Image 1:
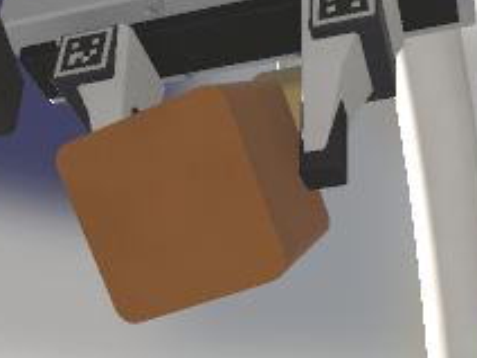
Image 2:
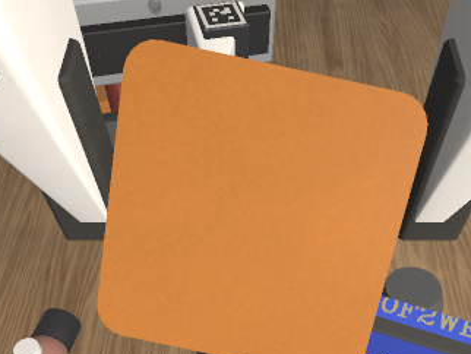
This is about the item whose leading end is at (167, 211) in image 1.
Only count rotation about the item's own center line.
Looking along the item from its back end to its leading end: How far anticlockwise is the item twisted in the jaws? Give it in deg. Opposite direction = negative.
-12
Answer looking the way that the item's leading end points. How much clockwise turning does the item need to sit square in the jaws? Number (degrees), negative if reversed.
-12
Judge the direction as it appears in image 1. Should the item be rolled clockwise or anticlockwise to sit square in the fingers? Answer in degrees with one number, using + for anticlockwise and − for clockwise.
-12
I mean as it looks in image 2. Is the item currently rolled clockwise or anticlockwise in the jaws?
clockwise
